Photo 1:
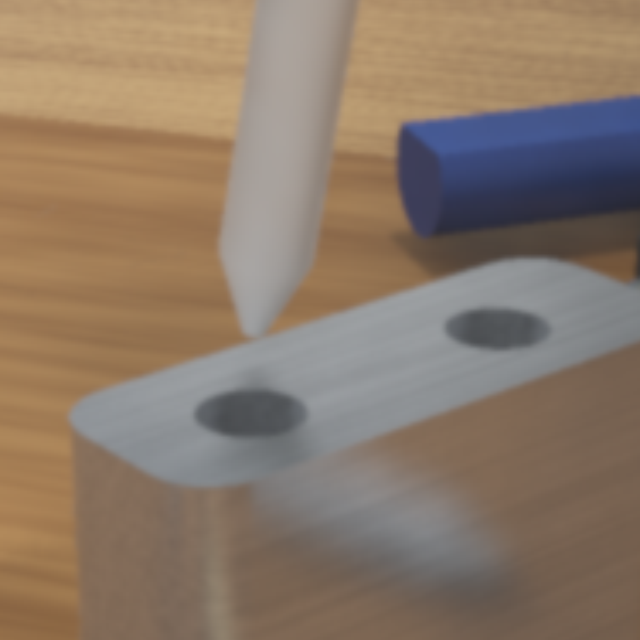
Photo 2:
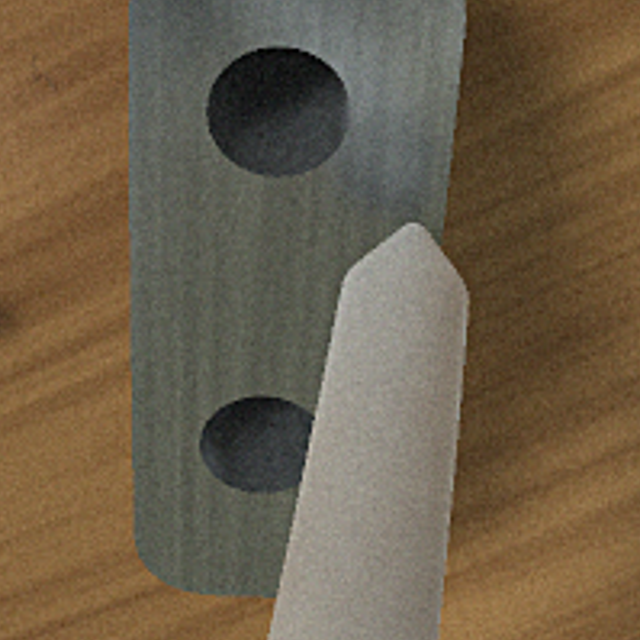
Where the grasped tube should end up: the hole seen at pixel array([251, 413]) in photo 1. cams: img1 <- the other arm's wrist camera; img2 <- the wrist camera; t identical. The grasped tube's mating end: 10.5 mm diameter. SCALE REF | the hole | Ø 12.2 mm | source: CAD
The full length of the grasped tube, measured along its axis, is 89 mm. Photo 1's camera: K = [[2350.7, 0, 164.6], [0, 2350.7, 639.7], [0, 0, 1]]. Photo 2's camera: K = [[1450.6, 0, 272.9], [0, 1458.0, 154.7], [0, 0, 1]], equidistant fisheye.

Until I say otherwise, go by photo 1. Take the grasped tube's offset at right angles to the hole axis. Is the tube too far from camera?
Yes
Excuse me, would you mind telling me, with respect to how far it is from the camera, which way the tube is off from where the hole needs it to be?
Too far from the camera
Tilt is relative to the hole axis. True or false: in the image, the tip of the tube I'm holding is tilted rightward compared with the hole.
False
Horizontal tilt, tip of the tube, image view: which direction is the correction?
Right
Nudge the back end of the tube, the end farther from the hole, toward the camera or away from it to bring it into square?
Away from it
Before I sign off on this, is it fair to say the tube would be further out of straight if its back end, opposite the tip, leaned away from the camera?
No
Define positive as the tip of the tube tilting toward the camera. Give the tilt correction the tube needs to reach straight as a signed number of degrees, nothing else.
5
